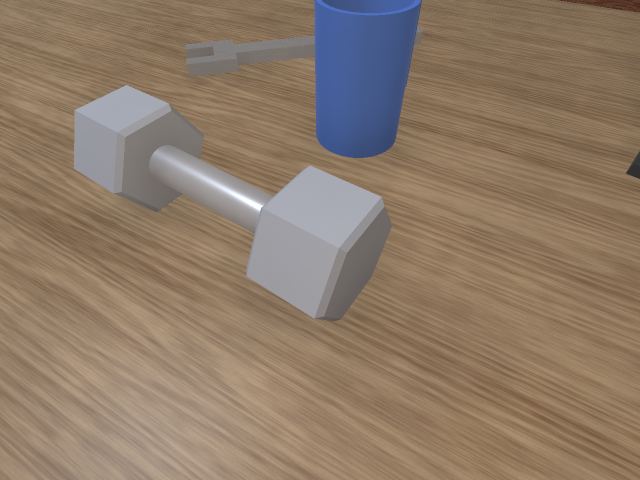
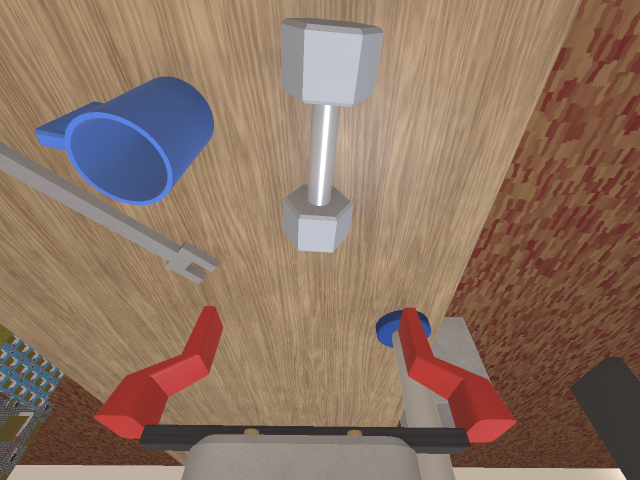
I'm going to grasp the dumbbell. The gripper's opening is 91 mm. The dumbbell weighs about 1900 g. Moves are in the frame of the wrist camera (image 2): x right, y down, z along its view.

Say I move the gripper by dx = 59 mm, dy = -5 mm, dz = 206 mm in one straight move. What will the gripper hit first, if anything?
Nothing

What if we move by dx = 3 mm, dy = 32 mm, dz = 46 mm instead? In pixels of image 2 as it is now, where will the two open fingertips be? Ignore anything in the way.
(248, 347) and (386, 348)

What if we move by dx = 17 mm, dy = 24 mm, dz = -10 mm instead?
(248, 374) and (443, 375)
